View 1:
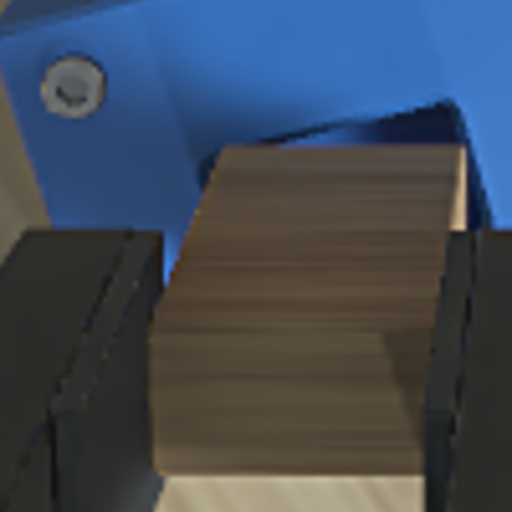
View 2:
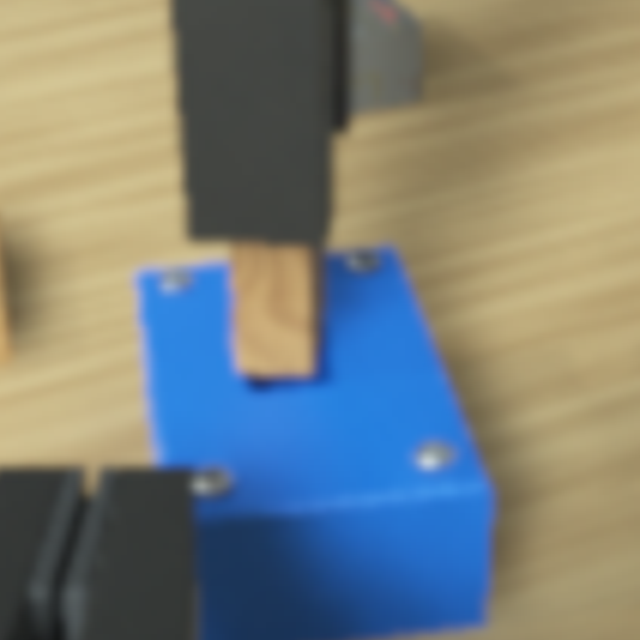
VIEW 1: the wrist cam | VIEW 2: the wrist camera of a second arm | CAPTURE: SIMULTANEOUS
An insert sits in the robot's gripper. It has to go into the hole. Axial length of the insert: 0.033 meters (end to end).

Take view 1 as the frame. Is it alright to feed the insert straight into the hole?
No. Twist the insert 15° counterclockwise, as seen from its rear end. Then guide it straight in.
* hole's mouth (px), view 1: [345, 200]
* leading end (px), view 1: [344, 207]
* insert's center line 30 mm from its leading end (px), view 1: [299, 381]
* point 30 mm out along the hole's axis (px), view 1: [301, 371]
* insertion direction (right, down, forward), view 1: [0.00, -0.20, 0.98]
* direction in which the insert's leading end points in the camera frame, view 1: [0.00, -0.20, 0.98]
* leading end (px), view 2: [282, 335]
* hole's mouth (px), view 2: [283, 342]
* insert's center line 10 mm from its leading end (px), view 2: [279, 270]
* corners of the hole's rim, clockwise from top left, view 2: [234, 308], [311, 300], [335, 379], [252, 388]
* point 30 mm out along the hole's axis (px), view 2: [276, 140]
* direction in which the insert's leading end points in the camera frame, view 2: [0.03, 0.88, 0.48]
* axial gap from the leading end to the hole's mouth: 1.2 mm
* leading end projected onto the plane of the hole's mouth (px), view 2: [282, 342]
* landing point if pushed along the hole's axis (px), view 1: [346, 201]
